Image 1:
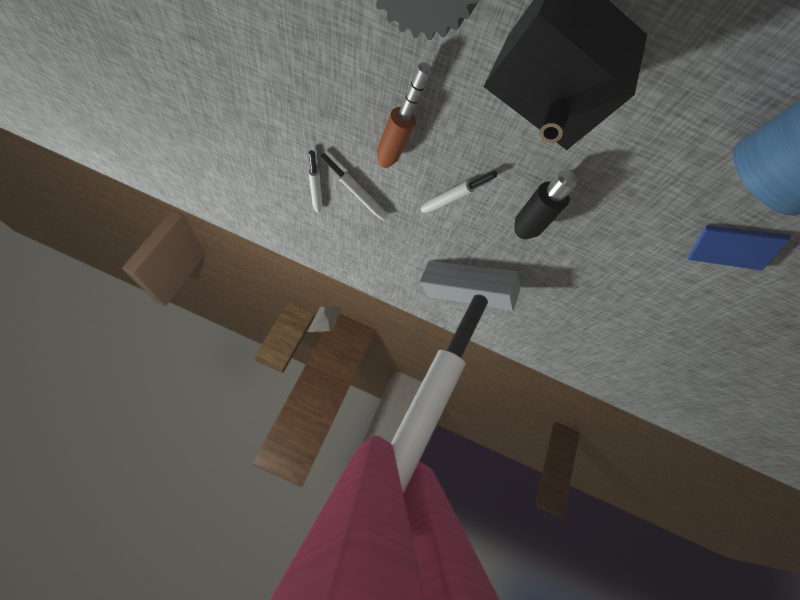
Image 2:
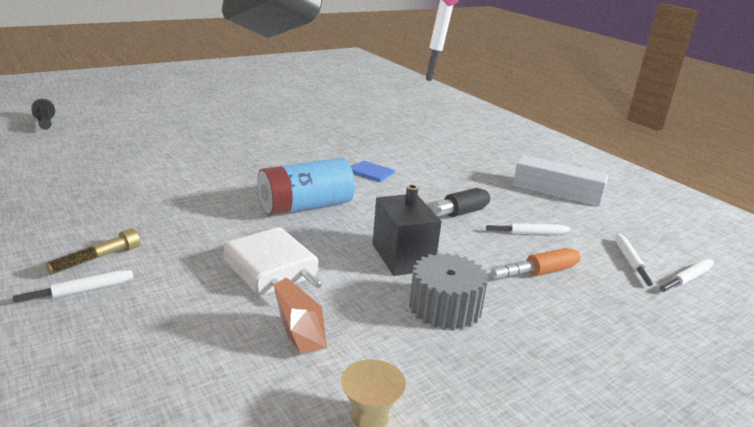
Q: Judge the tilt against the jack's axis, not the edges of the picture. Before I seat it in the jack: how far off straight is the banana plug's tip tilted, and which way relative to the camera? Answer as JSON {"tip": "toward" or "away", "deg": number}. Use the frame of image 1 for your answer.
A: {"tip": "toward", "deg": 3}

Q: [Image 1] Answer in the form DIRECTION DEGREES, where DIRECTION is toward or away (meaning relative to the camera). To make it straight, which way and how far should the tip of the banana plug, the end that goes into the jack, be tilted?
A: away 3

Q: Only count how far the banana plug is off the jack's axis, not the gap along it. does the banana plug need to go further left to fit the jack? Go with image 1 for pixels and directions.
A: no

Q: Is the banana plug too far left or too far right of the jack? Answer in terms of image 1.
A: left

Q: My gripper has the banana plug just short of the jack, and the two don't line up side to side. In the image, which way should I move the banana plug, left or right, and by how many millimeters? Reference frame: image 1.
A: Right, 3.2 mm

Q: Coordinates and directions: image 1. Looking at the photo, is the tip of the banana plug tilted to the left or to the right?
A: To the right.

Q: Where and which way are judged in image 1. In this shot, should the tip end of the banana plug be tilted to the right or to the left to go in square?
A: It should be tilted to the left.
